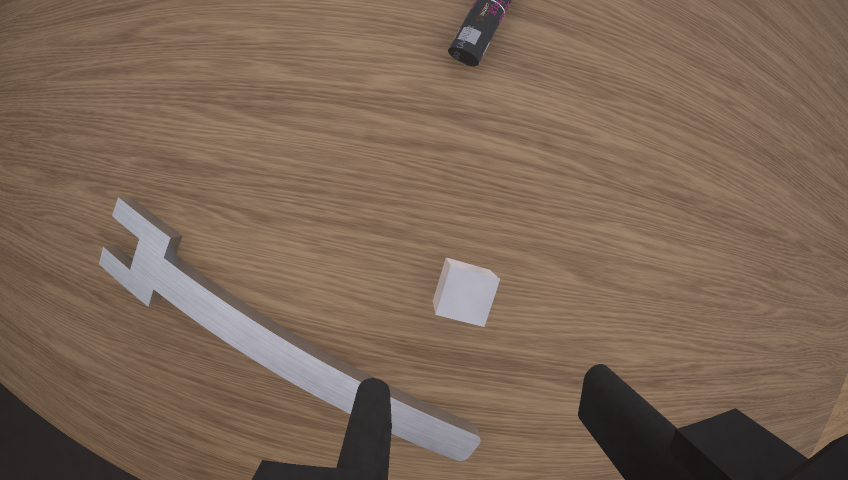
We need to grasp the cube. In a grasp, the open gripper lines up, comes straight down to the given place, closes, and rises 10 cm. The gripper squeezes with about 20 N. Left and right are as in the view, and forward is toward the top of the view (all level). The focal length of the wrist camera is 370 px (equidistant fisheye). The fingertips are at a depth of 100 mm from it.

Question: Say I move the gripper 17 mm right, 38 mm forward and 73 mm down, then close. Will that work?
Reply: No

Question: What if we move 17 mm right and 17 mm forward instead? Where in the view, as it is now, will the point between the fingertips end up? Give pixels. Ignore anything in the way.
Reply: [549, 346]

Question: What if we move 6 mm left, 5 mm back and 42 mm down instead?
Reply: [454, 360]

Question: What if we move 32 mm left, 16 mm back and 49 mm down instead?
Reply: [388, 376]

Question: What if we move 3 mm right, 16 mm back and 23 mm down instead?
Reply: [483, 408]

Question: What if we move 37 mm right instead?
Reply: [603, 390]

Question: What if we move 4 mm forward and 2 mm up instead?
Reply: [491, 395]

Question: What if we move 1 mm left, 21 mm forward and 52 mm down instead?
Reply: [464, 290]
